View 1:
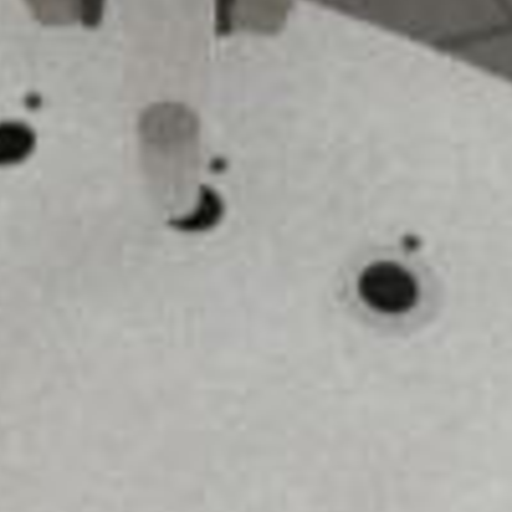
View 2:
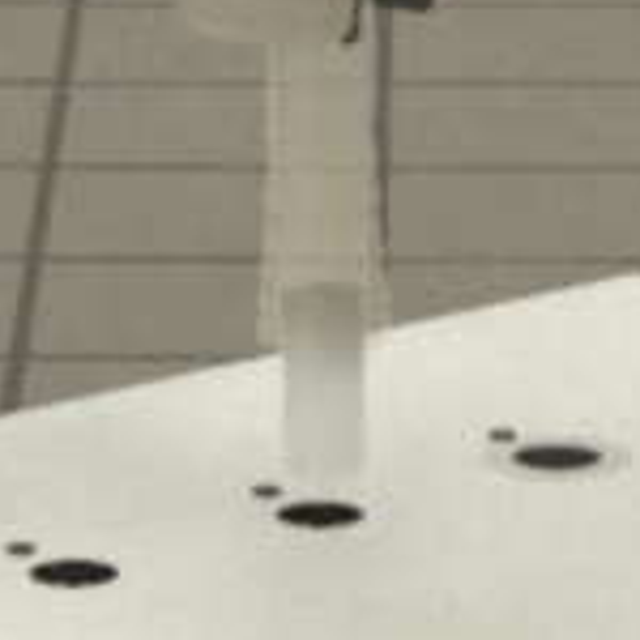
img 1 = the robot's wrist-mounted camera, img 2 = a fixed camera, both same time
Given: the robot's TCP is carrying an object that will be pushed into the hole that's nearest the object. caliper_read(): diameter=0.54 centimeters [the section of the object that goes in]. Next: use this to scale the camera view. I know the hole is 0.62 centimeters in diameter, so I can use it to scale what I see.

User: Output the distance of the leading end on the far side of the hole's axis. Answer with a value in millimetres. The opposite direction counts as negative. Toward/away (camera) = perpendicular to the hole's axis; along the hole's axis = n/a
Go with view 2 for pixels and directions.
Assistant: -3

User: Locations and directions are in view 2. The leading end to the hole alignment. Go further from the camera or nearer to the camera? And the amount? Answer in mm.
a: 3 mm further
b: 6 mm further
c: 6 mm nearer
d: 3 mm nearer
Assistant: a
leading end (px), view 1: x=170, y=197
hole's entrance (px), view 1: x=193, y=207
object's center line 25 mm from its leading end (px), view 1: x=165, y=33
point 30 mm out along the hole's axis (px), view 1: x=199, y=14
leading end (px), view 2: x=324, y=468
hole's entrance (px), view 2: x=320, y=514
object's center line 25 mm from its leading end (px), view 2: x=321, y=110
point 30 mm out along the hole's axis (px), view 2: x=319, y=86
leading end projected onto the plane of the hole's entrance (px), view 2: x=324, y=526
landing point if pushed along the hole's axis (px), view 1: x=170, y=219

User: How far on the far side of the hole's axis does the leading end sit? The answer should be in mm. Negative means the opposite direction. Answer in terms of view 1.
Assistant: -2

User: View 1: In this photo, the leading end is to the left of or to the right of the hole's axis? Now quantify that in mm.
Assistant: left, 2 mm

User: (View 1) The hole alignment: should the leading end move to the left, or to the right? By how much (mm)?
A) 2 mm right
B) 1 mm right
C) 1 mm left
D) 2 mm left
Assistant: A
